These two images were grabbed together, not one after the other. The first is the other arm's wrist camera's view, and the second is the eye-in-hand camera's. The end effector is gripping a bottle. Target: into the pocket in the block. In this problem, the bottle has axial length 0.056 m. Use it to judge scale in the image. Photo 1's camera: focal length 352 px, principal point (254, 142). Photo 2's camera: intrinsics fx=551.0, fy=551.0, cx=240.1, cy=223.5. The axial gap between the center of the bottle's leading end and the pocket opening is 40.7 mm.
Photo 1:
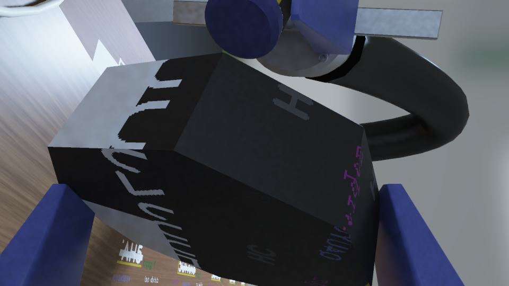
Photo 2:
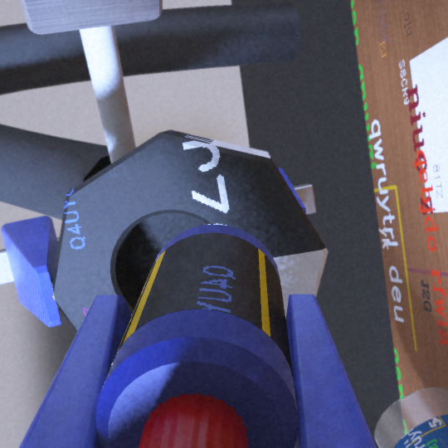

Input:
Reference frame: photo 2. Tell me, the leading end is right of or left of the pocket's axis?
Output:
right
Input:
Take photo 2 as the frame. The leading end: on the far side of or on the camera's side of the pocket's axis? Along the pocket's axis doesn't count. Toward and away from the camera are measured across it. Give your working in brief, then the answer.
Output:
Photo 2: leading end at (215, 281), pocket at (173, 271)
Photo 1: leading end at (239, 28), pocket at (247, 159)
Let g be the gap along the axis, d the offset away from photo 2's camera, and s the offset to the right in photo 2
s ≈ 10.0 mm
In photo 2 it looks -1.6 mm out along the axis: 0.32 g + 0.94 d - 0.1 s = -1.6
In photo 1 it looks 37.8 mm out along the axis: 0.87 g - 0.37 d - 0.31 s = 37.8
Solving: g = 40.8 mm, d = -14.5 mm
So: camera's side
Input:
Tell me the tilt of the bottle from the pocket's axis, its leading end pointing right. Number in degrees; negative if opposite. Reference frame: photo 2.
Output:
-2
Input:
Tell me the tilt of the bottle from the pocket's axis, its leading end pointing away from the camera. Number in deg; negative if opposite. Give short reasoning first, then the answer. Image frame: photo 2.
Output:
If it were straight, the bottle would be seen about 18° from end-on
It's seen about 25° from end-on
Its tail end leans 25 - 18 = 7° away from the camera, so its leading end points towards the camera
So: -7
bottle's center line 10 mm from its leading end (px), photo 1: (249, 13)
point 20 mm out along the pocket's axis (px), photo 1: (268, 104)
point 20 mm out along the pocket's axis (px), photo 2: (161, 295)
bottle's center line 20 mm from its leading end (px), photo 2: (209, 333)
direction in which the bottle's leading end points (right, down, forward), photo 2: [0.01, -0.32, 0.95]
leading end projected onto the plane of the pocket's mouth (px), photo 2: (224, 235)
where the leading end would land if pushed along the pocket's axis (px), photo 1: (188, 128)
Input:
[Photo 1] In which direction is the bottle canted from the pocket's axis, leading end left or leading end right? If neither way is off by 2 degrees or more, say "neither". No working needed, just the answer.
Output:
left
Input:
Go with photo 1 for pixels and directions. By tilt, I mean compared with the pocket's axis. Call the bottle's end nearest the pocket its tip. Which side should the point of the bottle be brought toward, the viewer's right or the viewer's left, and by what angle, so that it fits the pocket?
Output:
The viewer's right, 3°
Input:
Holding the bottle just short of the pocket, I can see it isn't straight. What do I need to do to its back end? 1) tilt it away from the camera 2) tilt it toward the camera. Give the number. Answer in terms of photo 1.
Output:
2
